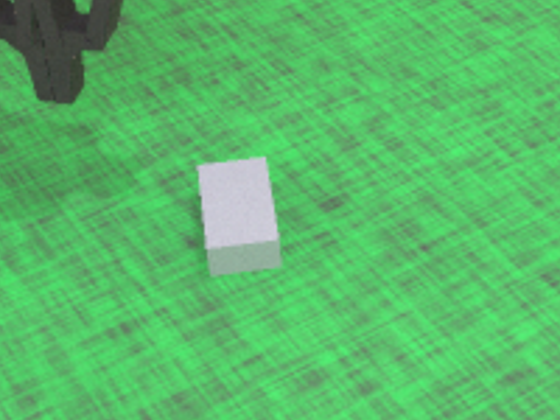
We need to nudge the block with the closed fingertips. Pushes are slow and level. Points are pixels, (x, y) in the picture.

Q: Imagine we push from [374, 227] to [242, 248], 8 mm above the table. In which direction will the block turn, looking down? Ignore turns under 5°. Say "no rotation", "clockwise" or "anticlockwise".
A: clockwise
